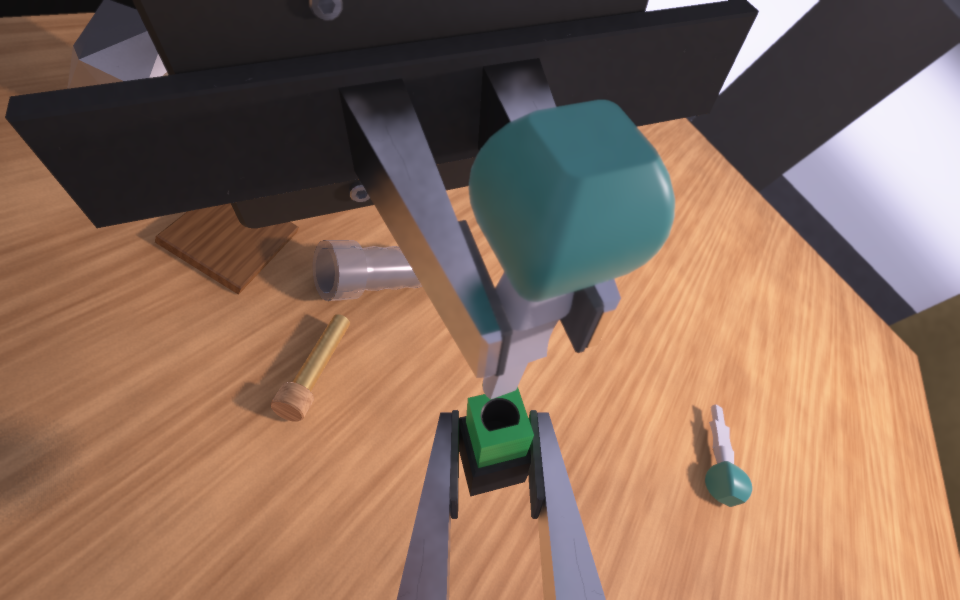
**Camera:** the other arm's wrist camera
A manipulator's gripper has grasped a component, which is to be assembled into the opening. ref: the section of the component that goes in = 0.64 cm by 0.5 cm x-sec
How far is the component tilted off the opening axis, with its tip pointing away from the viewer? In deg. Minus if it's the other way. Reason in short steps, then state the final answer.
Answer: Tip at (498, 386)
50 mm back along its center line: (573, 189)
If it were straight, that would be at (537, 189)
The difference has a component of 7.3 px away from the viewer
At about 6.52 px/mm, that's 7.3 / 6.52 = 1.1 mm
Its rear end leans asin(1.1 / 50) = 1° that way, so its tip points toward the viewer
So: -1
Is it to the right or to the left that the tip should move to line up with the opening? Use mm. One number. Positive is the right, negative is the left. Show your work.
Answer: Tip at (498, 386), opening at (500, 416)
Gap along the axis ≈ 10.7 mm
Pushed straight in, it lands at (494, 409)
Its miss has a component of 6.9 px to the left
Scale that way ≈ 4.97 px/mm
Offset = 6.9 / 4.97 = 1.4 mm
So: 1.4
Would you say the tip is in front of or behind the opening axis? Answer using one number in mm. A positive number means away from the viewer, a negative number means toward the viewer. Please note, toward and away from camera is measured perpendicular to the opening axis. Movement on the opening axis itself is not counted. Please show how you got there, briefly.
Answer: Tip at (498, 386), opening at (500, 416)
Gap along the axis ≈ 10.7 mm
Pushed straight in, it lands at (494, 409)
Its miss has a component of 5.7 px away from the viewer
Scale that way ≈ 4.67 px/mm
Offset = 5.7 / 4.67 = 1.2 mm
So: 1.2
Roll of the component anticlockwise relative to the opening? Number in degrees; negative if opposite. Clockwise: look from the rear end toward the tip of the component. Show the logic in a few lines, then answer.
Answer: Across its tip, its midline runs from (483, 392) to (514, 381)
Matched to the opening, that would run from (482, 390) to (515, 383)
So it's rolled about 9° anticlockwise
So: 9
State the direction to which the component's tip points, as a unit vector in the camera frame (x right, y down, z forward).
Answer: [-0.13, 0.56, 0.82]
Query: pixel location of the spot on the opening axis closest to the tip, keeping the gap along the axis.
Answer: (505, 394)
